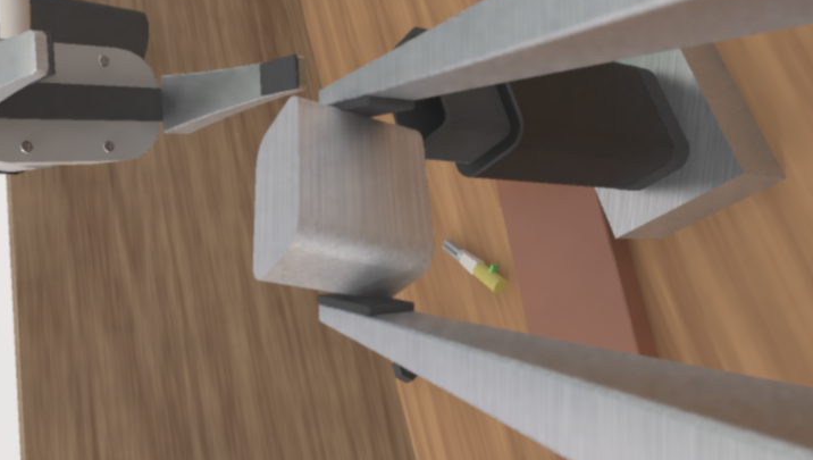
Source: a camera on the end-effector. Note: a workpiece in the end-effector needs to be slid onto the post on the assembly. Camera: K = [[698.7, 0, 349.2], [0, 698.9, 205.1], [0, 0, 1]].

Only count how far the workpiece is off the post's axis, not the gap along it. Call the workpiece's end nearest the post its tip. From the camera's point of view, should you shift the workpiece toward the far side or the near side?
The far side
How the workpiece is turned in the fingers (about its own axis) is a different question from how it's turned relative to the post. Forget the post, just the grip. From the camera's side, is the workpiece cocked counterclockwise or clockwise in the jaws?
counterclockwise
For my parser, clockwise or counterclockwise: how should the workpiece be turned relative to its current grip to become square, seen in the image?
clockwise
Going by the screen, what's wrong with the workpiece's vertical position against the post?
It's low
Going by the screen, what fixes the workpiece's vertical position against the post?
Bring it higher
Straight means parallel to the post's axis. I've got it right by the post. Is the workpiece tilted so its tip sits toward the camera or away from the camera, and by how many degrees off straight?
Tip toward the camera, 11.9°
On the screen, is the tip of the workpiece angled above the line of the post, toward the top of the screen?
No
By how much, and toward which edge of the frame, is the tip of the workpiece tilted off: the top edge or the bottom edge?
8.1° toward the bottom edge
